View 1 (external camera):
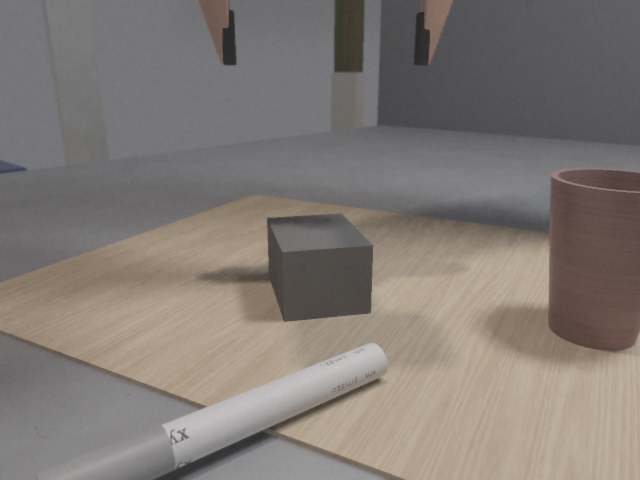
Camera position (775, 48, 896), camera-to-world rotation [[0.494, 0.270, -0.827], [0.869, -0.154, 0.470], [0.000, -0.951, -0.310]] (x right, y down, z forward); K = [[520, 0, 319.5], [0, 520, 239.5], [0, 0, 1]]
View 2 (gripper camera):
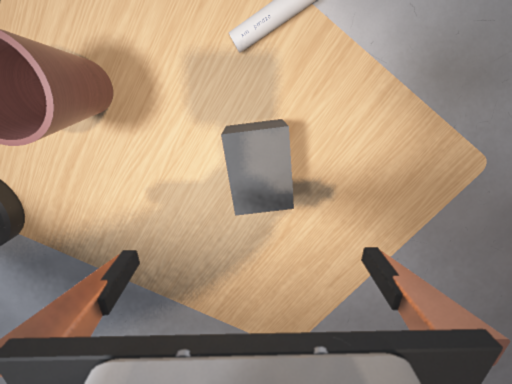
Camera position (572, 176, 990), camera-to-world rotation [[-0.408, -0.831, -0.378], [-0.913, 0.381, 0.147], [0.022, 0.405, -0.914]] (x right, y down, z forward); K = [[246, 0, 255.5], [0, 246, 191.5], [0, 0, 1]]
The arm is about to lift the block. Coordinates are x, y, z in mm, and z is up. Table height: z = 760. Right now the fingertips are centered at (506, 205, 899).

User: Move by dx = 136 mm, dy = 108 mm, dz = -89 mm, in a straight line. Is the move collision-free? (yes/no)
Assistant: no

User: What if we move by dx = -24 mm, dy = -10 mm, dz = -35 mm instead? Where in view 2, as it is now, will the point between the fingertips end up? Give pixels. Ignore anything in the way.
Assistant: (281, 242)

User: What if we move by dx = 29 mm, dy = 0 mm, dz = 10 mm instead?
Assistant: (219, 214)

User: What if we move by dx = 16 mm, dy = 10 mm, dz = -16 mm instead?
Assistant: (220, 217)

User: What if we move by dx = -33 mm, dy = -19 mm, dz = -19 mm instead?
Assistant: (306, 264)

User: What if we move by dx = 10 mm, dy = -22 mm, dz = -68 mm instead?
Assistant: (273, 169)

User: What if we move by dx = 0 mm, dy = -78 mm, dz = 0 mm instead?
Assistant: (423, 190)

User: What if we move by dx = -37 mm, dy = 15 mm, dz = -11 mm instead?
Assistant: (255, 299)

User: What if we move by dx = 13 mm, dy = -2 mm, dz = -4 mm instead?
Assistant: (242, 227)
